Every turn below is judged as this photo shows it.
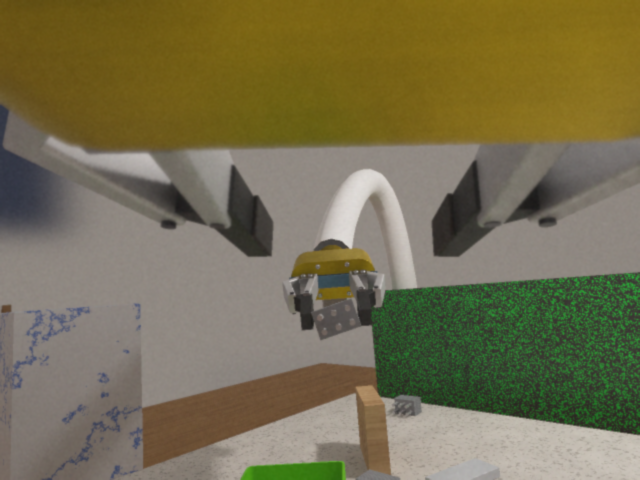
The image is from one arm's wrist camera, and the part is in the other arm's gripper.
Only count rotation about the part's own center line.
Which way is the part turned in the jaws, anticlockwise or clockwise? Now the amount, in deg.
Anticlockwise, 15°
